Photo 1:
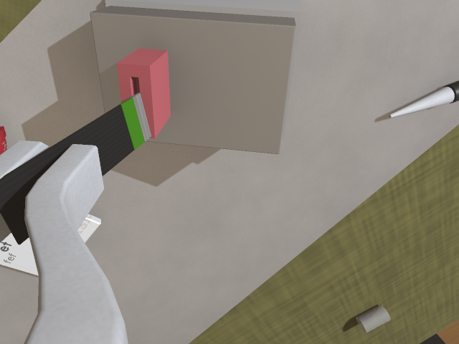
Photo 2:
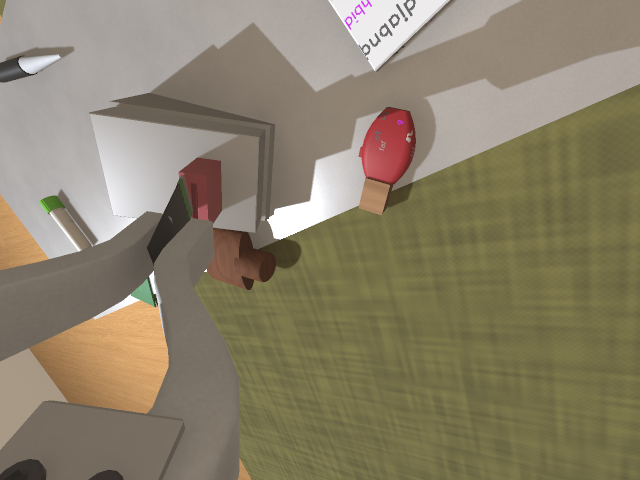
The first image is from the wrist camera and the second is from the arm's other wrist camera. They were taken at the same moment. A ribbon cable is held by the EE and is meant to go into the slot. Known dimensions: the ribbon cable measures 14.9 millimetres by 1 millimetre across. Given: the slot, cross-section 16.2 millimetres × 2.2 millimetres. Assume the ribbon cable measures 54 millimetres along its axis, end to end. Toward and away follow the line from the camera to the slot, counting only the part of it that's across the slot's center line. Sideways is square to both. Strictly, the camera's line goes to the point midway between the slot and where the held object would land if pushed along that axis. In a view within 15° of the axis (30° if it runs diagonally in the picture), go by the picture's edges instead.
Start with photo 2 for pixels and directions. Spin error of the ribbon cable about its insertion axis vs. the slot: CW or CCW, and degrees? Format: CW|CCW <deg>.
CCW 10
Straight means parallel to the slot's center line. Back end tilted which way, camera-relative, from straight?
Toward the camera.
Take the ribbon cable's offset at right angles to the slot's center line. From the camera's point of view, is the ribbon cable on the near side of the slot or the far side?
The near side.
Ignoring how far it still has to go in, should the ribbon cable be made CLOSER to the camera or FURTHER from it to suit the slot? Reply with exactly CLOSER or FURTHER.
FURTHER
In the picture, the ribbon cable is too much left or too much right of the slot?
Too much left
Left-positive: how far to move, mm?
-4 mm
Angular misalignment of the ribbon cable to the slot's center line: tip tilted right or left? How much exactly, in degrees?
9 degrees left
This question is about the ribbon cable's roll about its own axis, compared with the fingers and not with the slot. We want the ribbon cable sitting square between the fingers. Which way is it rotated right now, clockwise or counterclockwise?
Right now it's rotated counterclockwise, by 11°.
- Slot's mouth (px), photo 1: [136, 102]
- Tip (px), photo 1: [144, 115]
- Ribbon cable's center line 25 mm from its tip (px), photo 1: [94, 151]
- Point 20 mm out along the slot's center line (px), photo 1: [111, 129]
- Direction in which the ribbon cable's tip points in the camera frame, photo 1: [0.35, -0.51, 0.78]
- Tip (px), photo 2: [187, 193]
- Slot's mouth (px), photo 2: [194, 202]
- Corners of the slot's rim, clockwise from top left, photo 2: [190, 183], [195, 184], [198, 220], [193, 220]
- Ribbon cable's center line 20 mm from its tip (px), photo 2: [179, 214]
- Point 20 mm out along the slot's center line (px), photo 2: [173, 226]
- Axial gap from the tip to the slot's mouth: 0 mm
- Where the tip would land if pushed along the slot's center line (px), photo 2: [187, 193]
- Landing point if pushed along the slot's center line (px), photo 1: [145, 114]
